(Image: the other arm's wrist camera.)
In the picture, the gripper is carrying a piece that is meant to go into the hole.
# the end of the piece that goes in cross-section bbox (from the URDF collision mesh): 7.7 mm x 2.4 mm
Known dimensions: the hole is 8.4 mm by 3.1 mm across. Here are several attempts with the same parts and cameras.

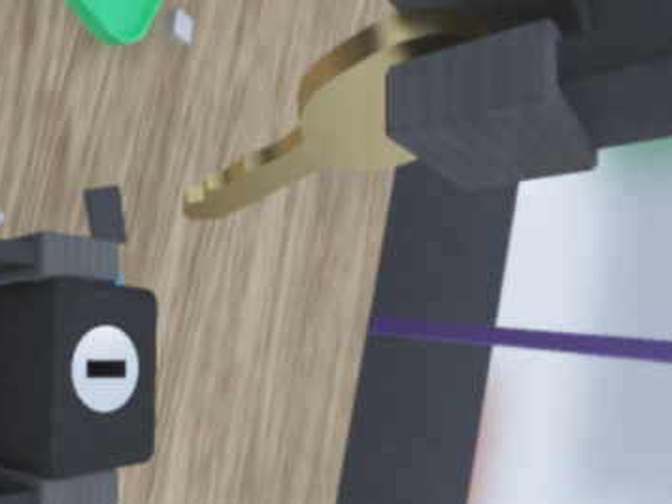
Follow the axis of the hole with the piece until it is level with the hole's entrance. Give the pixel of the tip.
(116, 223)
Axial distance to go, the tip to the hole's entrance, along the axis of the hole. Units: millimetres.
15.6 mm

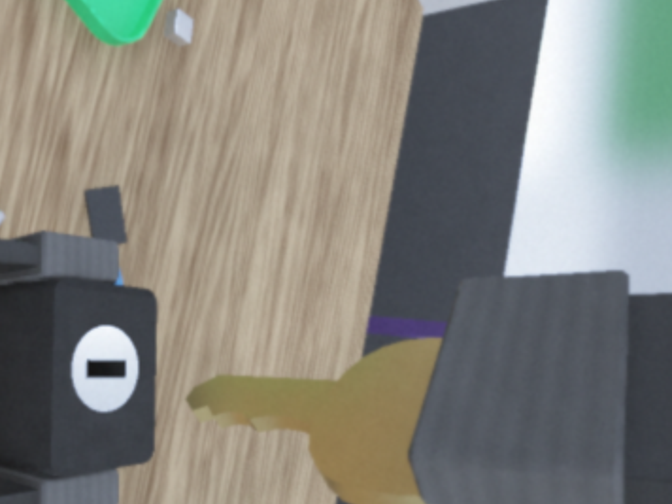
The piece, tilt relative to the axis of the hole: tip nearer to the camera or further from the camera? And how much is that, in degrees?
Further, 5°
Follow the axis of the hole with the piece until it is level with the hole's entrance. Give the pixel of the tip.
(105, 392)
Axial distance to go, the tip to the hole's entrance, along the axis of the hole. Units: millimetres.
19.0 mm

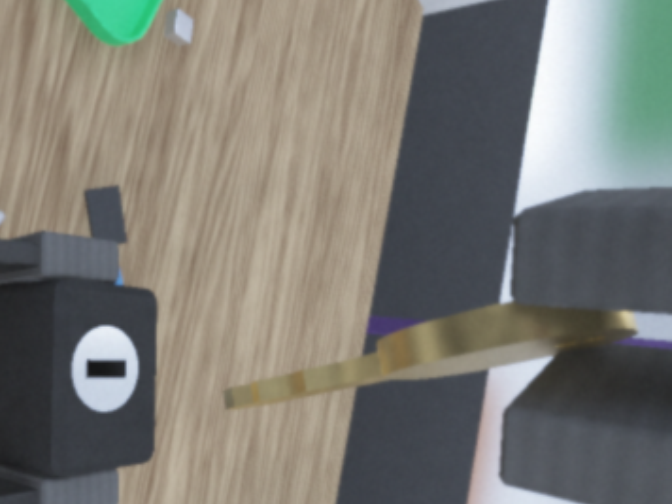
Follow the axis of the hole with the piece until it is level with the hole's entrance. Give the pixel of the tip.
(92, 390)
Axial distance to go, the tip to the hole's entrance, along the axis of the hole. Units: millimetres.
27.6 mm
